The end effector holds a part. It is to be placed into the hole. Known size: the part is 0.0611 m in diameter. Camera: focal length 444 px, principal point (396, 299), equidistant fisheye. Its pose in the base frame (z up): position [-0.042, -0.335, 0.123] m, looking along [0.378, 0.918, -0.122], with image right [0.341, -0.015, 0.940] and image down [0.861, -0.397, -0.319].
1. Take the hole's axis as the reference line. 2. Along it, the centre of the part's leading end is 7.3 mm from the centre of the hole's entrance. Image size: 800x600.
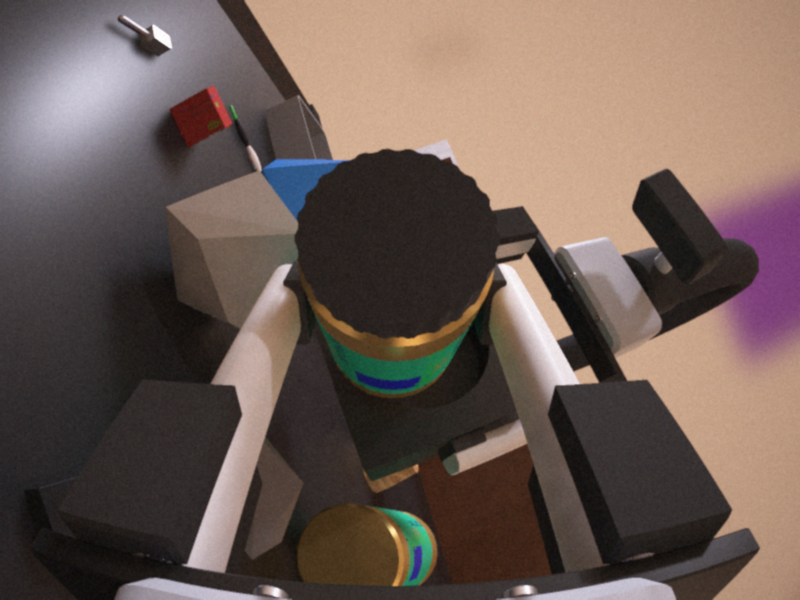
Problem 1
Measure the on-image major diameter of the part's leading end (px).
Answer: 114

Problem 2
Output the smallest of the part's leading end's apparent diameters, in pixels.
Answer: 108

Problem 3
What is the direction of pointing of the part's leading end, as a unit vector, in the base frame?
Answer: [0.66, 0.70, -0.25]

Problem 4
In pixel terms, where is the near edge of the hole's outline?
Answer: (419, 408)

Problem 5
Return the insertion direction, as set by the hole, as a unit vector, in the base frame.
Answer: [0.74, 0.62, -0.26]

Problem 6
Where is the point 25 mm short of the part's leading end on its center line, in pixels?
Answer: (393, 321)

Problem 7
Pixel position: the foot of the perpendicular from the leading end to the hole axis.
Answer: (424, 337)

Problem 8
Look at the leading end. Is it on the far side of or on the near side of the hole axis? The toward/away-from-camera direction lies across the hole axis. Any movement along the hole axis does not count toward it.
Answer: near side

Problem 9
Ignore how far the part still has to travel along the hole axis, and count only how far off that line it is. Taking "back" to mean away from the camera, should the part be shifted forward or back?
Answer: back

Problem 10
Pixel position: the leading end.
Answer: (392, 338)

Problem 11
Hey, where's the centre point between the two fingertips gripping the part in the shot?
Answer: (394, 290)

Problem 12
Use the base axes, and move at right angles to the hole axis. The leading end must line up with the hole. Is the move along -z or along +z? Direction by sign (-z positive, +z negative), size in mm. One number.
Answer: -15.2

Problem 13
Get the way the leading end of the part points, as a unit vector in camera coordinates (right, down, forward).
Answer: [-0.02, 0.37, 0.93]

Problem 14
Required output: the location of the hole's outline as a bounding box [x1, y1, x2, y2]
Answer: [356, 284, 489, 408]

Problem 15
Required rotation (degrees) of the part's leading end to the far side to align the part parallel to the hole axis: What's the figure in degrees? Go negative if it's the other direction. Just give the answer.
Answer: -6

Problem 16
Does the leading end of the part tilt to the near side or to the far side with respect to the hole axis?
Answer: far side

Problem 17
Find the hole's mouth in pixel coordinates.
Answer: (423, 343)
